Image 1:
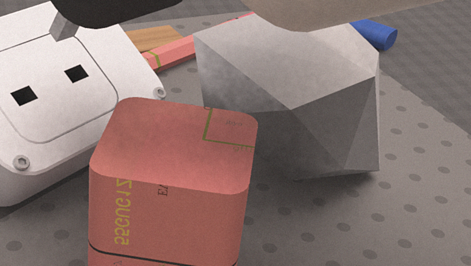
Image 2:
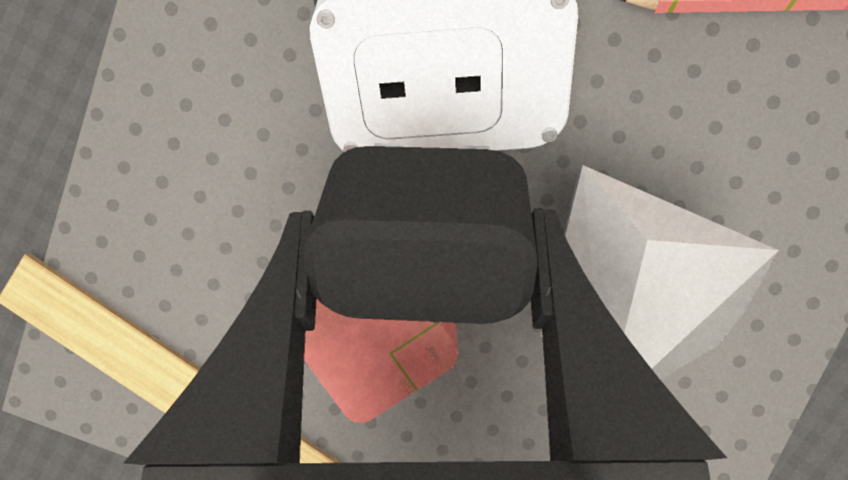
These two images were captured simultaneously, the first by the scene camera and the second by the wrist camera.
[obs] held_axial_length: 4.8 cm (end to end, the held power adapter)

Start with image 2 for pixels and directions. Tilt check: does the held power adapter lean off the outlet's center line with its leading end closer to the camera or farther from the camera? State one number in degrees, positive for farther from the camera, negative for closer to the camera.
3.9
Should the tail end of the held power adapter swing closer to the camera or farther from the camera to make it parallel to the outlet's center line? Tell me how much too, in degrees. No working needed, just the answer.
farther, 3.9°
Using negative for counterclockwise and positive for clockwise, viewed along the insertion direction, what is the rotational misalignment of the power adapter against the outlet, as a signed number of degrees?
+4.2°
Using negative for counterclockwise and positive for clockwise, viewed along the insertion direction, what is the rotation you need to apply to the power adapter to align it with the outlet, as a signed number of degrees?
-4.2°
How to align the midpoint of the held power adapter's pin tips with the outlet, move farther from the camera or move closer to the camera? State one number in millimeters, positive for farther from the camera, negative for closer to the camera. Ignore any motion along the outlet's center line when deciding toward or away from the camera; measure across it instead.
0.5
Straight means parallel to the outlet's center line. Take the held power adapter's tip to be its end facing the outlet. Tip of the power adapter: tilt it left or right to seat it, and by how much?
Left by 3.9°
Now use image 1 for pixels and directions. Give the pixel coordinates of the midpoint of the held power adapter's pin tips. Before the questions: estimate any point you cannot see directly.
[91, 25]
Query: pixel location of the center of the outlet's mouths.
[51, 84]
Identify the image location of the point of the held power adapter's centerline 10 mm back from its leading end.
[103, 3]
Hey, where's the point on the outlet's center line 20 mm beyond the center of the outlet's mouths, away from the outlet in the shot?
[76, 50]
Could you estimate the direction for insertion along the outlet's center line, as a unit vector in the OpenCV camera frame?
[-0.54, 0.47, 0.69]
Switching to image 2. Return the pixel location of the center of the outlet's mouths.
[430, 87]
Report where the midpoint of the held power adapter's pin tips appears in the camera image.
[431, 150]
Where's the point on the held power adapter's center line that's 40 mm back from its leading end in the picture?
[421, 255]
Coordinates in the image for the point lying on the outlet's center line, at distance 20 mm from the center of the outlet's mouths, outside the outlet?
[431, 124]
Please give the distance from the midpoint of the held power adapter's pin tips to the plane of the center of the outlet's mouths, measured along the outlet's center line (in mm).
32.7 mm
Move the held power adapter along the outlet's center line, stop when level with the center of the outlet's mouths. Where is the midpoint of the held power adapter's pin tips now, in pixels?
[429, 85]
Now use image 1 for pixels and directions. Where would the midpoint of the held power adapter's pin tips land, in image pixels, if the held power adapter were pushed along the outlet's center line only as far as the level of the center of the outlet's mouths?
[49, 83]
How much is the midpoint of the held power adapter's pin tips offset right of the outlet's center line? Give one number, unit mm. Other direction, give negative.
-0.5
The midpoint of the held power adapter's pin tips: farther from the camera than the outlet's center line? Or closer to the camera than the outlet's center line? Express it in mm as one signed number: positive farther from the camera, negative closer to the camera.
0.1
